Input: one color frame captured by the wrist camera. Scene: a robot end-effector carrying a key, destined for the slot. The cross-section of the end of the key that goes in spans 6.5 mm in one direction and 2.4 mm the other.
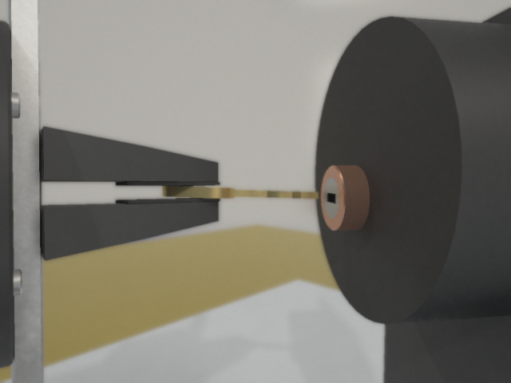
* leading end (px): [317, 195]
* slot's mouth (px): [331, 197]
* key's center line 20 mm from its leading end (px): [256, 193]
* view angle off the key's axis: 82.4°
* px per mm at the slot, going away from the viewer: 1.2
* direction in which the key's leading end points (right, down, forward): [1.00, 0.03, -0.04]
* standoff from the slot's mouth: 1.3 mm
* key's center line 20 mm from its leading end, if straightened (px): [256, 196]
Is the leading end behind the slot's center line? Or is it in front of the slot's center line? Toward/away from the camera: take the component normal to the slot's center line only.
behind
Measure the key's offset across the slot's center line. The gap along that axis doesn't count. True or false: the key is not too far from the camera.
False
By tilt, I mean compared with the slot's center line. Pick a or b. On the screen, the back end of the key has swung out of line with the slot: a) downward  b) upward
b
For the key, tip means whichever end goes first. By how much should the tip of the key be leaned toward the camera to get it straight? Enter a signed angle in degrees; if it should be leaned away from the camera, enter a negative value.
-11.0°
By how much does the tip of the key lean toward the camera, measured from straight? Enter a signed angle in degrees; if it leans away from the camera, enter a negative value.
11.0°
